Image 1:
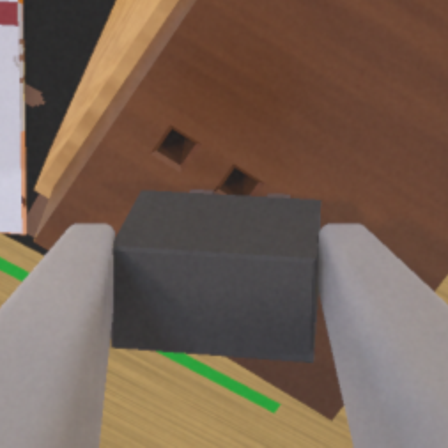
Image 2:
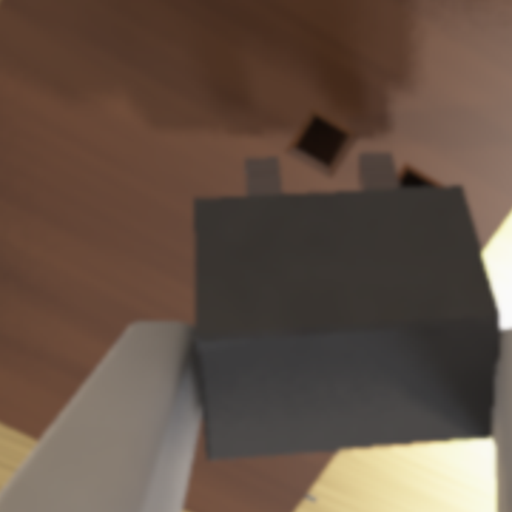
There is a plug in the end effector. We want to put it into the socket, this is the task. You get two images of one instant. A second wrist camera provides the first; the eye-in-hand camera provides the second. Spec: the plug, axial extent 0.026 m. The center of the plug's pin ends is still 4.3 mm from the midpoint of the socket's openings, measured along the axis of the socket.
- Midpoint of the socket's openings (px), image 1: (207, 168)
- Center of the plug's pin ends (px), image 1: (240, 203)
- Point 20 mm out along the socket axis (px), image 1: (199, 259)
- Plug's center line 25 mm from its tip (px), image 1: (212, 300)
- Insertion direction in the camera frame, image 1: [0.06, -0.25, 0.97]
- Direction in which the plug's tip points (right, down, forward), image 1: [0.14, -0.13, 0.98]
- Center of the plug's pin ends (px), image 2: (318, 169)
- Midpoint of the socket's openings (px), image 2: (368, 170)
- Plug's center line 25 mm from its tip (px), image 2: (350, 381)
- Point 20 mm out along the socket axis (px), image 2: (373, 292)
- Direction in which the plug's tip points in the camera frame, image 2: [-0.14, -0.57, 0.81]
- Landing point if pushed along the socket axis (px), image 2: (319, 147)
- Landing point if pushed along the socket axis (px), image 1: (240, 185)

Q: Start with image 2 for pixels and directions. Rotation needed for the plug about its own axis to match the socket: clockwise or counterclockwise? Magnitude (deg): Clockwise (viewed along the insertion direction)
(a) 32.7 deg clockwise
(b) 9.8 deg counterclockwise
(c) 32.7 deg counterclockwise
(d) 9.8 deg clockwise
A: a

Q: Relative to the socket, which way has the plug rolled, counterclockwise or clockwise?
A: Counterclockwise

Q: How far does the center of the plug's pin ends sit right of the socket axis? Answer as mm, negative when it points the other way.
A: -3.6

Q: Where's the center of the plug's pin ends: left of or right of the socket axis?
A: Left

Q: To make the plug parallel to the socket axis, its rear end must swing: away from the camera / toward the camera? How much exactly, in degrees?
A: Toward, 6.7 deg

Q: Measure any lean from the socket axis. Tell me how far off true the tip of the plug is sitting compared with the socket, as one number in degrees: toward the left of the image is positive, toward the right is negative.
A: 5.0°

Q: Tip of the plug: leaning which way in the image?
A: Left

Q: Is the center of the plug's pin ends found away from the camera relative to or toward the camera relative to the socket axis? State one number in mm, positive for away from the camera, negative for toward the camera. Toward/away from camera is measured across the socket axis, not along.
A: -1.8

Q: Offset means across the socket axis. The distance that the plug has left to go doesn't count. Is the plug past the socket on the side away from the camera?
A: No

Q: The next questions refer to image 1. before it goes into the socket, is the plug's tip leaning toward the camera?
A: no

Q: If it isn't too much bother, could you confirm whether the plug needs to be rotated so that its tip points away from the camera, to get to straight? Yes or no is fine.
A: No
